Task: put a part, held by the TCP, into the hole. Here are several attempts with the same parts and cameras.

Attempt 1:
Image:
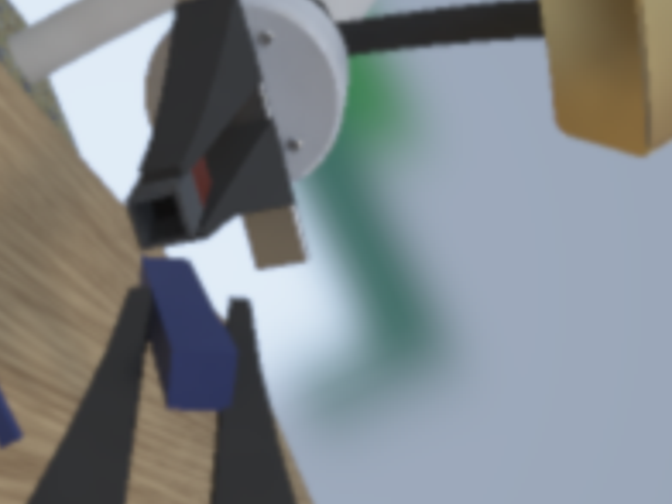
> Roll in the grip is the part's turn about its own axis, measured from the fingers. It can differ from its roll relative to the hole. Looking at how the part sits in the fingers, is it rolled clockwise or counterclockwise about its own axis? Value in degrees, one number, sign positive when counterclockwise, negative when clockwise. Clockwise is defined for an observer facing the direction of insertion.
0
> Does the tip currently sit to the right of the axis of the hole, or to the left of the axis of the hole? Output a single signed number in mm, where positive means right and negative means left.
5
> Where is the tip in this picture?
(163, 280)
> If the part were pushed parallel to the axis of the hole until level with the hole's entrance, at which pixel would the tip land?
(182, 225)

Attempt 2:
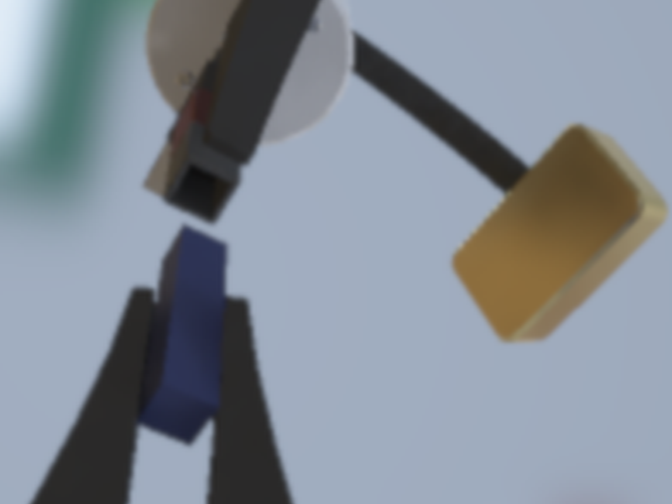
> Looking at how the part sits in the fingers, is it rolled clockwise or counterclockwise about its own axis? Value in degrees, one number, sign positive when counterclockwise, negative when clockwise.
-22
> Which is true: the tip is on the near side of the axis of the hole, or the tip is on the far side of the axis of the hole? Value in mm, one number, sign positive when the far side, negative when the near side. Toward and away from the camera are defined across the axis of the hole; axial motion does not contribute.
0
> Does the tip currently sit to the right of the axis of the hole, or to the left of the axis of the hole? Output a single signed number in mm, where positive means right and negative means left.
0
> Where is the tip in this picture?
(194, 251)
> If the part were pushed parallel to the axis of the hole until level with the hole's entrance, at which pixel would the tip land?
(200, 191)

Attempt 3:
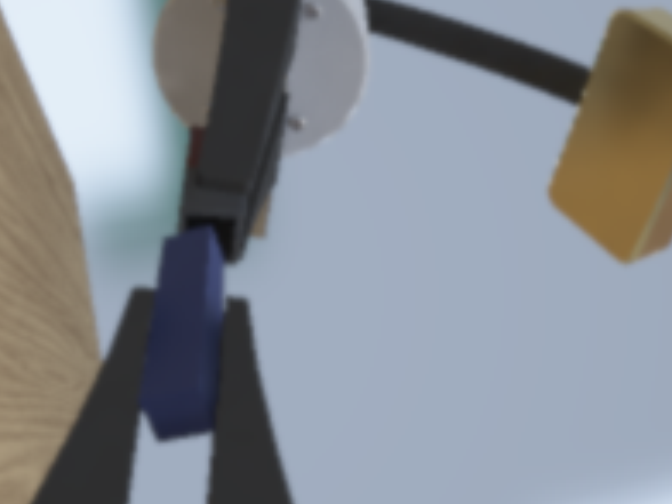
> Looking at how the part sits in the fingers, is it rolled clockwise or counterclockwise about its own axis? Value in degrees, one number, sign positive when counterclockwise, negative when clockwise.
22
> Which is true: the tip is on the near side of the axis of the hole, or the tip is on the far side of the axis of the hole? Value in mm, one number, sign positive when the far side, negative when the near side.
-2
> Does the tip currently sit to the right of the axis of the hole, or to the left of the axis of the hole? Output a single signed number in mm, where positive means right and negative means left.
-2
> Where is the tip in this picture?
(194, 251)
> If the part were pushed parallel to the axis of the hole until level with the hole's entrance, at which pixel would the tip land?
(197, 224)

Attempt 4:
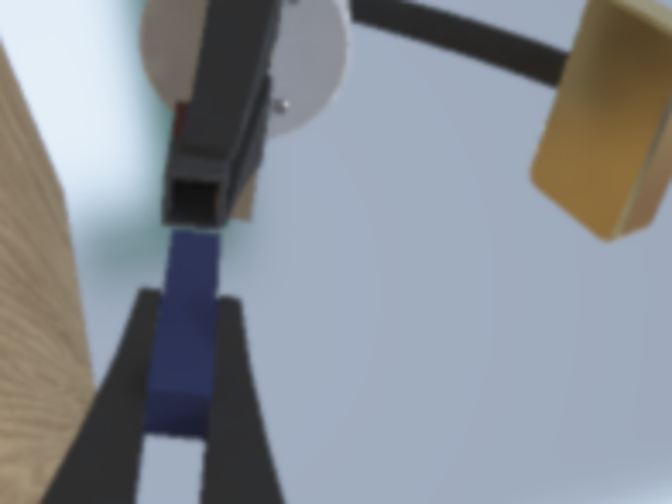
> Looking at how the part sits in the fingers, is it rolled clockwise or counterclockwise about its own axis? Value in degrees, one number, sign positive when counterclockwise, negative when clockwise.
0
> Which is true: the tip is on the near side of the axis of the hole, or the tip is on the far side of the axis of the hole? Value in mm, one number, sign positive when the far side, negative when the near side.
1
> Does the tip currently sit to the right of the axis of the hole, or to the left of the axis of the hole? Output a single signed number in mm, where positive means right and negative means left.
1
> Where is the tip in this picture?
(194, 251)
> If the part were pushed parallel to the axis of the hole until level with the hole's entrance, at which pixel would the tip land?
(197, 207)

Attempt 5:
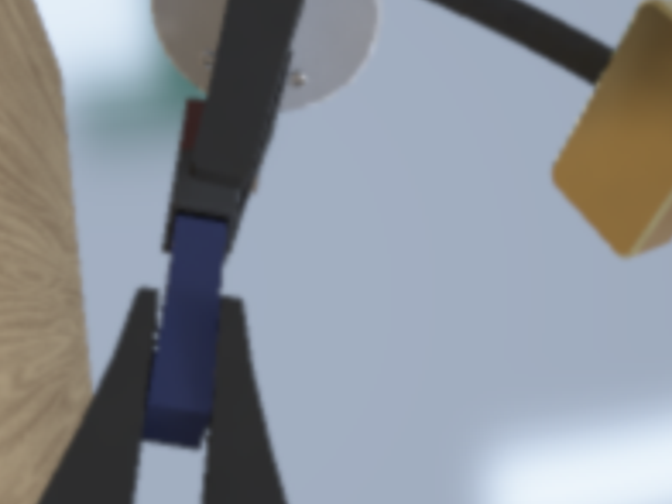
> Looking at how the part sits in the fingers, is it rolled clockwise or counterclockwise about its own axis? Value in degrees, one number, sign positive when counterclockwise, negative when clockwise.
-5
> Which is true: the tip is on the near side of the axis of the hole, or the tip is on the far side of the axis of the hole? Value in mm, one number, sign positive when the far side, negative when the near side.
0
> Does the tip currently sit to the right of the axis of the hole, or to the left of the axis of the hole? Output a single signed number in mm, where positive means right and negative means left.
0
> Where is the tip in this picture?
(198, 239)
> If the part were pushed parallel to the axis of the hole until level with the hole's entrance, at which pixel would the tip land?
(198, 234)

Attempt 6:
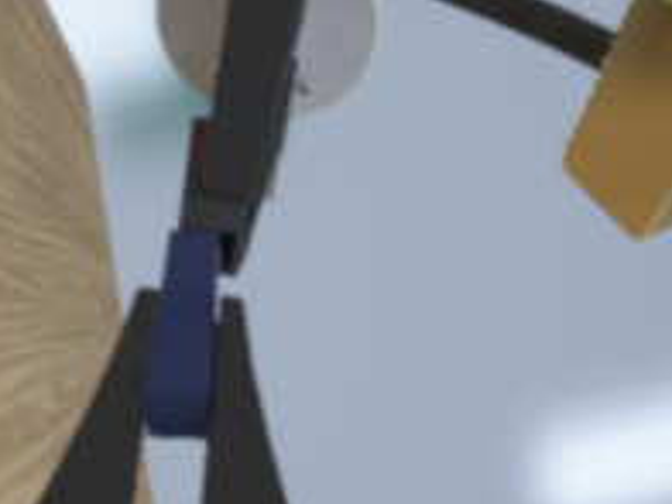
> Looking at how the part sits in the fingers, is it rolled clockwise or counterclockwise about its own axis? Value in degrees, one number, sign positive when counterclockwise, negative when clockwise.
5
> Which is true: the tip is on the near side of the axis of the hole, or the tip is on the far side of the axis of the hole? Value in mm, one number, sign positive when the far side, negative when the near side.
-3
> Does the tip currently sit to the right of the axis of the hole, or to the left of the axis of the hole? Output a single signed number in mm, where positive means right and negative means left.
-2
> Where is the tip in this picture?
(194, 251)
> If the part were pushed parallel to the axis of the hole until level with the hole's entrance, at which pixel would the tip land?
(196, 235)

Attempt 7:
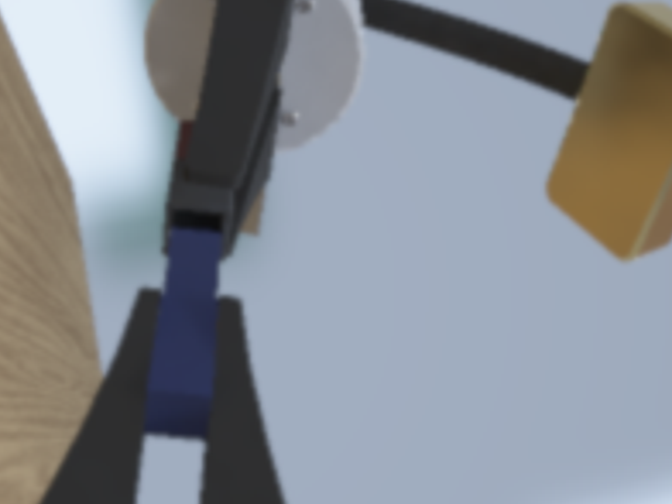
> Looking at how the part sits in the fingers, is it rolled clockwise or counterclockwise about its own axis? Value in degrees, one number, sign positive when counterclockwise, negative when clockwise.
0
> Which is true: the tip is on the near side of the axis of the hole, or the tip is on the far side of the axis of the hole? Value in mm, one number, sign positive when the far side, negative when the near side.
0
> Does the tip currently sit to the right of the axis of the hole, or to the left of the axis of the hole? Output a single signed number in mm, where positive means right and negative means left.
0
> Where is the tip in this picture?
(194, 251)
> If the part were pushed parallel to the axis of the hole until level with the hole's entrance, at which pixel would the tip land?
(196, 232)

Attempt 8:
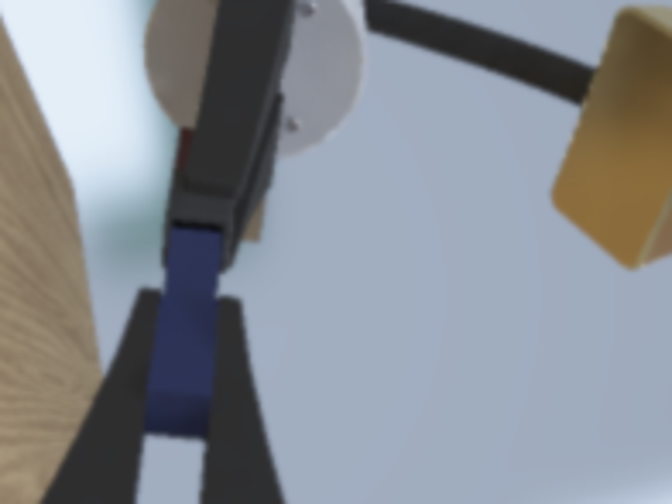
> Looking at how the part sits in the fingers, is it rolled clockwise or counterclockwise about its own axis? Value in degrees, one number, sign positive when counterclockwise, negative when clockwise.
0
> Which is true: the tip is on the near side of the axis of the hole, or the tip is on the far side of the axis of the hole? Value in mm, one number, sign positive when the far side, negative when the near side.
0
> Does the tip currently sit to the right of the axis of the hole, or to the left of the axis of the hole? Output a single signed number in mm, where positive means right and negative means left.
0
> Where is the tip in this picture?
(194, 251)
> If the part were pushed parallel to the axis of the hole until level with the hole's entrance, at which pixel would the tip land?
(195, 245)
